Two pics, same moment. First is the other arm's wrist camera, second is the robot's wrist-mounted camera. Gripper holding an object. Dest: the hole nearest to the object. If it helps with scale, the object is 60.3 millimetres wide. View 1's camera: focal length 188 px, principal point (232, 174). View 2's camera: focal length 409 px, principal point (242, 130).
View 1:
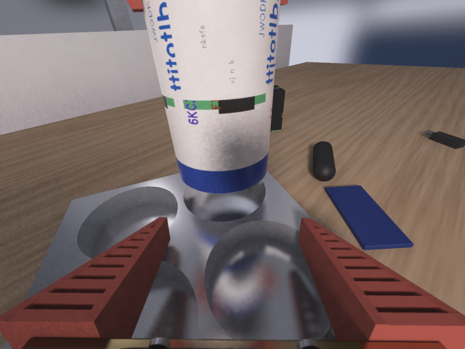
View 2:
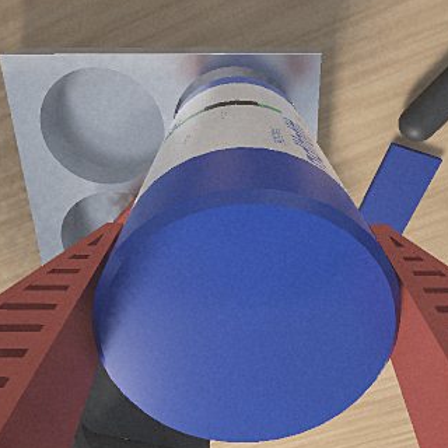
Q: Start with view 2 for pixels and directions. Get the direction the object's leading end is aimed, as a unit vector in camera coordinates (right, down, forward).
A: [-0.03, -0.30, 0.95]
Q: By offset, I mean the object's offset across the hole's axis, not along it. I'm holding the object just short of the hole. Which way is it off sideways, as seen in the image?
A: Right.
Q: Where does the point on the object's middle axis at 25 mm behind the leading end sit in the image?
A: (238, 161)
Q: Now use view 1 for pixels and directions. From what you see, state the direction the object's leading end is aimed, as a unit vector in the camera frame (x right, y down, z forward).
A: [0.03, 0.83, 0.55]
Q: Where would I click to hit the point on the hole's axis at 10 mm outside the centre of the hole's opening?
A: (223, 178)
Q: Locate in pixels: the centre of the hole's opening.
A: (224, 189)
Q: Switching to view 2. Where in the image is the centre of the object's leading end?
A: (237, 141)
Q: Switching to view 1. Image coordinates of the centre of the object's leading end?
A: (223, 168)
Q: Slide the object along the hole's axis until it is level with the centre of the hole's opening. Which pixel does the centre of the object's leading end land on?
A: (225, 188)
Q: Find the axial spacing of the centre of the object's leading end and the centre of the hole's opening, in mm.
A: 18
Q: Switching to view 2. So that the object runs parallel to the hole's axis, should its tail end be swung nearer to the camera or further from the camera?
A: Further
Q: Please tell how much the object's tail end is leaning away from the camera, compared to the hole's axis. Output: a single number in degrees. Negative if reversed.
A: -2
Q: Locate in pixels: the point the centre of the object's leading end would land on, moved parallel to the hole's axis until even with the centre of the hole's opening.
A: (237, 127)
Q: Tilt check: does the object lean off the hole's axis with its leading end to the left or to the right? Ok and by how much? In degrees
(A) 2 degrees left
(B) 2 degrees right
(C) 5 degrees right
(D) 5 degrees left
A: A
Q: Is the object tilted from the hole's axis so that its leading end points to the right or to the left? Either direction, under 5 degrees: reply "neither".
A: neither
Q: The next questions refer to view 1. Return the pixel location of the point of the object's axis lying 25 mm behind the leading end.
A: (221, 135)
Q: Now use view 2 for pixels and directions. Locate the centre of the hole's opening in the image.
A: (235, 128)
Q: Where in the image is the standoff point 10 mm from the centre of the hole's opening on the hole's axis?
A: (234, 135)
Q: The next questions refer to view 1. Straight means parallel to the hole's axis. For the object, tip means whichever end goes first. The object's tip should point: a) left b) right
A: b
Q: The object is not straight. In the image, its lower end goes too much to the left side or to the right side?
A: left
